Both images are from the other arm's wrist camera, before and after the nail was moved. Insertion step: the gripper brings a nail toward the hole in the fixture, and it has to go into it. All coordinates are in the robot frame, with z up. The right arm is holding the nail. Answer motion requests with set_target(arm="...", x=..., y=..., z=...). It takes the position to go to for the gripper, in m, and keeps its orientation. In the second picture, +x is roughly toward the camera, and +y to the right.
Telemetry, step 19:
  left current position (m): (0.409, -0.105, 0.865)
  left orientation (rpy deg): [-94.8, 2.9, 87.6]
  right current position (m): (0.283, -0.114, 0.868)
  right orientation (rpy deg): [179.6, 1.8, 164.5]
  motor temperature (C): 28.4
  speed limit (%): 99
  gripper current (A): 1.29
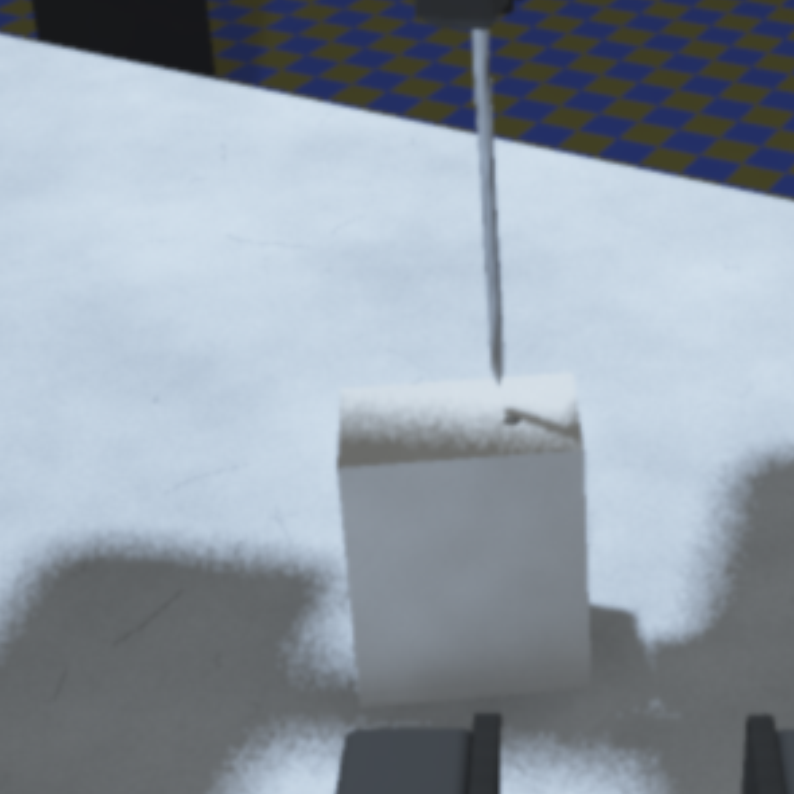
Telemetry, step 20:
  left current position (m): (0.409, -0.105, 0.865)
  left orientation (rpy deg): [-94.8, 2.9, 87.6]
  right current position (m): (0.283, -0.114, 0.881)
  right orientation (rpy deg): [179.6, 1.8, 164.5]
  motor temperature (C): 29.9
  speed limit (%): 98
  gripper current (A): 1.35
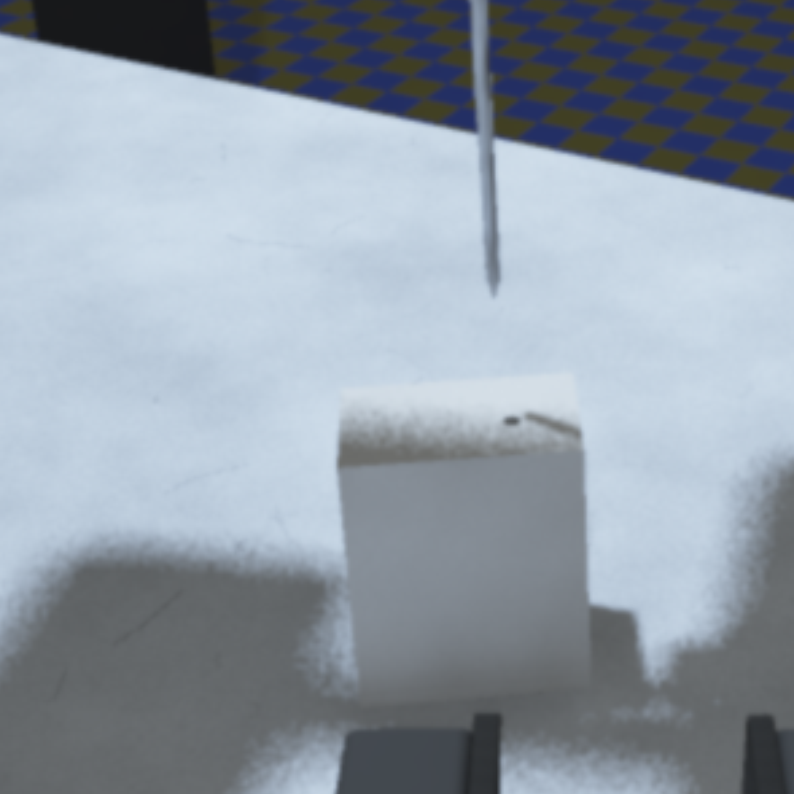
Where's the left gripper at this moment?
(0.409, -0.105, 0.865)
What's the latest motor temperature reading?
29.9 C
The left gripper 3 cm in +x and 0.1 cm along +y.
set_target(arm="left", x=0.439, y=-0.104, z=0.865)
